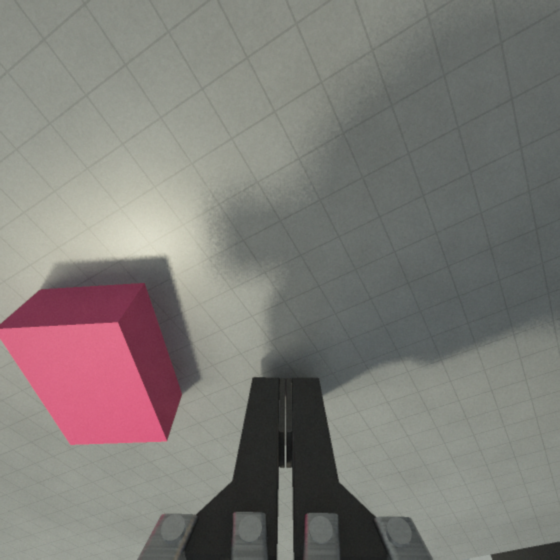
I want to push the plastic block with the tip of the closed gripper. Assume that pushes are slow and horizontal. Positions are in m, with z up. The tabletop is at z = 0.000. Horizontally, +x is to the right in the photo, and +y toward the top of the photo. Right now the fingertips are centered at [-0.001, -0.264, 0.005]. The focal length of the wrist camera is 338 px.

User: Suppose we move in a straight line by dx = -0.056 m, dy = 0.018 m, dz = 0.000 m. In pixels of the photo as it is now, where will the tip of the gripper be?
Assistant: [92, 351]

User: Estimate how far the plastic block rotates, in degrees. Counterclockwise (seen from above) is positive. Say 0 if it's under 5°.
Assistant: 0

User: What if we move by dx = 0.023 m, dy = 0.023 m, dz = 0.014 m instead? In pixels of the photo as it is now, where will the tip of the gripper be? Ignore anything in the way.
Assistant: [378, 381]
